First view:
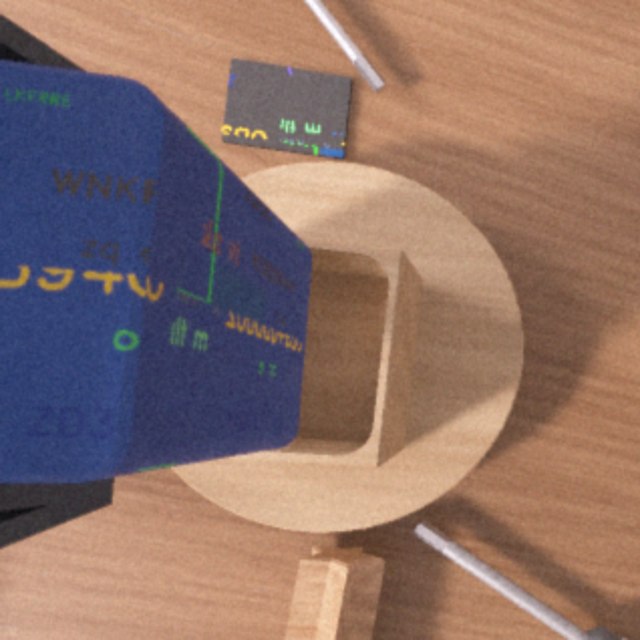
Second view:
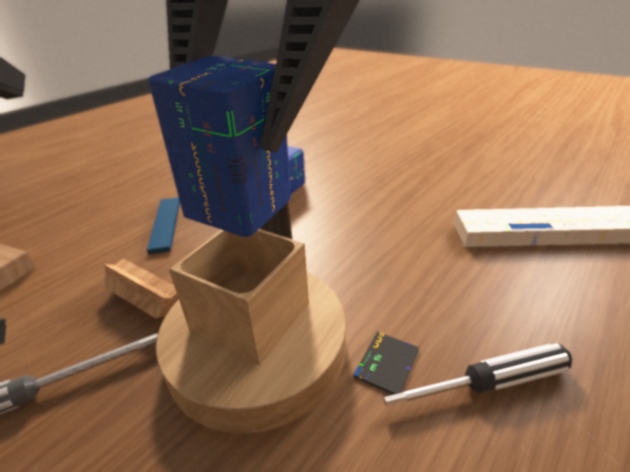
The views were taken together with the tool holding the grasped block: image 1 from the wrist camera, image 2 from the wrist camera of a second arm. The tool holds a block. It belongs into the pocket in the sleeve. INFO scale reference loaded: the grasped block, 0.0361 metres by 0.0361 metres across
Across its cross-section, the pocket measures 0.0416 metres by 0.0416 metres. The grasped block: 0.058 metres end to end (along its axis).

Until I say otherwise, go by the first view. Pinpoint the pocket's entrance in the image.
(271, 346)
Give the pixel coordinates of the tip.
(187, 336)
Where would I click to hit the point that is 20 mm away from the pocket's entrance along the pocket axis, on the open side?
(233, 340)
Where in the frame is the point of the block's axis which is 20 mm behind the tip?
(125, 320)
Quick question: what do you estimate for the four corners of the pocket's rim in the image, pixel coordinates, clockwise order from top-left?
(168, 229), (392, 257), (369, 457), (139, 443)
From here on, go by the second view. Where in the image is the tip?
(238, 207)
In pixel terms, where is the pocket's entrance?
(239, 255)
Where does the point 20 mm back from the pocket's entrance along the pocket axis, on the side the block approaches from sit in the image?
(232, 219)
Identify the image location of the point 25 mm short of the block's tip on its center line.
(230, 155)
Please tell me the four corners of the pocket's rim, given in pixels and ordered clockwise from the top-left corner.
(174, 267), (233, 223), (299, 243), (246, 297)
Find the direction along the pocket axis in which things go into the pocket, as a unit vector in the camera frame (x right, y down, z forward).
[0.04, 0.82, 0.57]
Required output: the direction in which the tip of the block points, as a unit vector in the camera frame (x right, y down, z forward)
[0.01, 0.80, 0.60]
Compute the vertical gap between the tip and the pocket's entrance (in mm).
23.3
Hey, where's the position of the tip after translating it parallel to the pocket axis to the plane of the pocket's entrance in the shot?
(246, 248)
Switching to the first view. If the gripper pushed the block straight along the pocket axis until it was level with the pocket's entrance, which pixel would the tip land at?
(239, 344)
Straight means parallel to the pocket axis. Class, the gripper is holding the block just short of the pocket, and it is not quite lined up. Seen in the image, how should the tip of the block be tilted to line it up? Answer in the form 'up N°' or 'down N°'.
up 3°
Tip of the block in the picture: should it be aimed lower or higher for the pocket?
higher
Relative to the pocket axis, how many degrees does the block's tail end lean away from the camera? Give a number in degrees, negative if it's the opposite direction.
-1
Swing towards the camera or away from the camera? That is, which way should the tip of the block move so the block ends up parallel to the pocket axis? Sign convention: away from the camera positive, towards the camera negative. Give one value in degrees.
-1
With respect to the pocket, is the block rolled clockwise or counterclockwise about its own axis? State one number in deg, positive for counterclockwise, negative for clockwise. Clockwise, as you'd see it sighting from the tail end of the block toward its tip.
3
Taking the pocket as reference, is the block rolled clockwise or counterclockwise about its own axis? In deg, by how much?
3 degrees counterclockwise
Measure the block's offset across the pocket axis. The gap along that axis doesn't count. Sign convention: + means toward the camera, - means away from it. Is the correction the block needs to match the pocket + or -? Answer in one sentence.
The correction is +.
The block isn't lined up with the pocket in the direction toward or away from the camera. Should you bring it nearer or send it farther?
Nearer
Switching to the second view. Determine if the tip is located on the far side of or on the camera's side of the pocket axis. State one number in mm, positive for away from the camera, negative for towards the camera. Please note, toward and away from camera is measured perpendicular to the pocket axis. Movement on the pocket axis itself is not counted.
4.3
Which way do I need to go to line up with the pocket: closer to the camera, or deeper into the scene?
Closer to the camera.
